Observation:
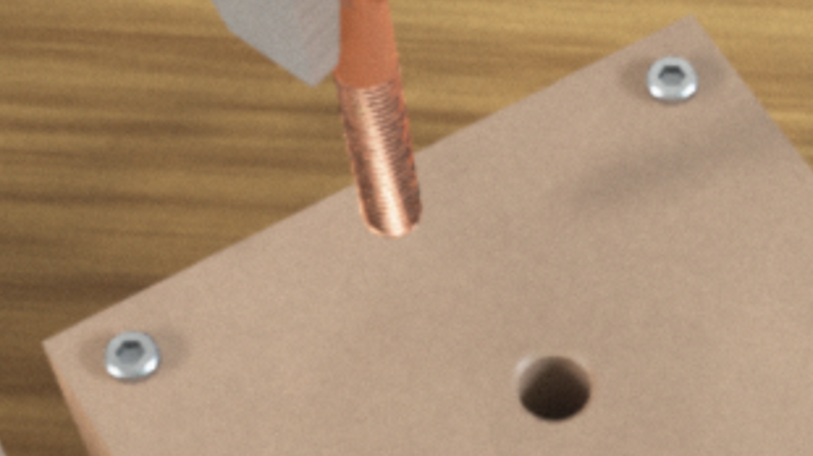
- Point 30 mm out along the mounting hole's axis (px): (534, 178)
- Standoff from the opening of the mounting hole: 0.81 cm
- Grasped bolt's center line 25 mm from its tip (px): (357, 21)
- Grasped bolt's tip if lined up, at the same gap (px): (549, 334)
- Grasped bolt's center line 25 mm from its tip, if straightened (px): (357, 21)
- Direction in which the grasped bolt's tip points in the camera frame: [-0.04, 0.41, 0.91]
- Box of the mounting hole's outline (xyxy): [517, 353, 590, 417]
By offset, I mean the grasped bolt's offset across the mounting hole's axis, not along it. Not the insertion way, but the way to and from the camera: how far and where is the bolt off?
13.0 mm too far from the camera
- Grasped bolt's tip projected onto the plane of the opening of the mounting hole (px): (401, 266)
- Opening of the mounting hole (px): (553, 384)
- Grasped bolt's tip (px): (392, 213)
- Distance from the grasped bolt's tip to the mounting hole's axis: 1.71 cm
